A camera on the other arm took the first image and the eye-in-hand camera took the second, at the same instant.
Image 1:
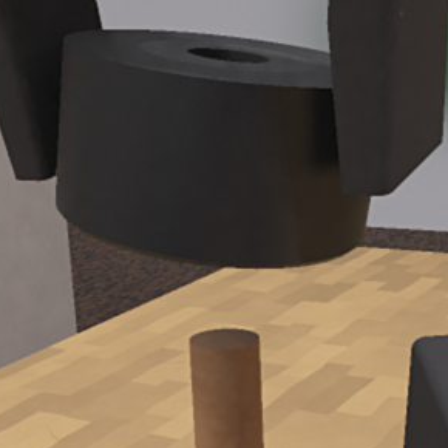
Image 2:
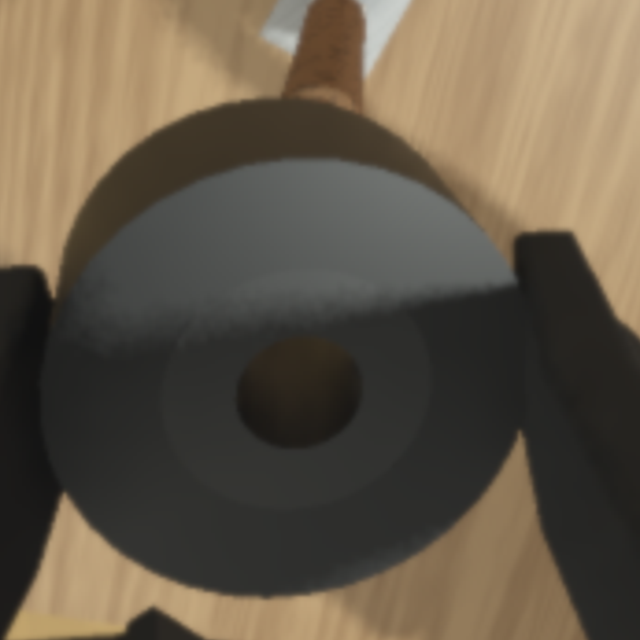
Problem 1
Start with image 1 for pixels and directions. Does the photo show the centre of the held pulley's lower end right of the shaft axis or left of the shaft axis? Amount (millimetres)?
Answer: Left, 1.1 mm
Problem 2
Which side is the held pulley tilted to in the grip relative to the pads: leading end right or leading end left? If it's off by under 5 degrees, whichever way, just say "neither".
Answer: Left
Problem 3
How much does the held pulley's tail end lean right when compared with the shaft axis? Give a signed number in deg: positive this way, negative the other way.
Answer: 9
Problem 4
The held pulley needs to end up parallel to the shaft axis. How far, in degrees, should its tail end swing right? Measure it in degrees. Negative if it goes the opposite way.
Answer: -9
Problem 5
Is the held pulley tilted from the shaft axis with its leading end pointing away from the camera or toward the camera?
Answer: Away
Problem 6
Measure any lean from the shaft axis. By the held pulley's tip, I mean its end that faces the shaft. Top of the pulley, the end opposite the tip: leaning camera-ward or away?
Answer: Camera-ward
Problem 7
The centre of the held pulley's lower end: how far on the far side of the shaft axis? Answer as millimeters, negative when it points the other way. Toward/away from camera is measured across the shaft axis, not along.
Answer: 1.8
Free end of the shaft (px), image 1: (224,338)
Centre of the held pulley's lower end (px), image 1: (210,218)
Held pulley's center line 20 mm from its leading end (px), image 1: (227,66)
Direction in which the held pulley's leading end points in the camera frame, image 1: [-0.11, 0.92, 0.38]
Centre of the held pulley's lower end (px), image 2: (272,293)
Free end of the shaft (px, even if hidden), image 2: (301,242)
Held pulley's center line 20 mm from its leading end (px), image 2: (298,385)
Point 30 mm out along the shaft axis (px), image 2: (282,363)
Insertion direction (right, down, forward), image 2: [-0.07, -0.34, 0.94]
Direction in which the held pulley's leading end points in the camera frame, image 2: [-0.25, -0.33, 0.91]
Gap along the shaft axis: 16.4 mm
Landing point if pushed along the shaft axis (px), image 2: (284,235)
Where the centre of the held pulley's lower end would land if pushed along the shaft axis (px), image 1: (216,335)
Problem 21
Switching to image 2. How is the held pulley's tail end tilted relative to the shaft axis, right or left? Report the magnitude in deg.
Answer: Right, 10 degrees
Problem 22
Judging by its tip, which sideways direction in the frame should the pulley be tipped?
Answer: Right
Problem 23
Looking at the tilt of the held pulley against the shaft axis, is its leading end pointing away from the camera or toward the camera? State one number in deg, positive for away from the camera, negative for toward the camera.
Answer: 2
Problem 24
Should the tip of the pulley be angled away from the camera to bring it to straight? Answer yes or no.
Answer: no
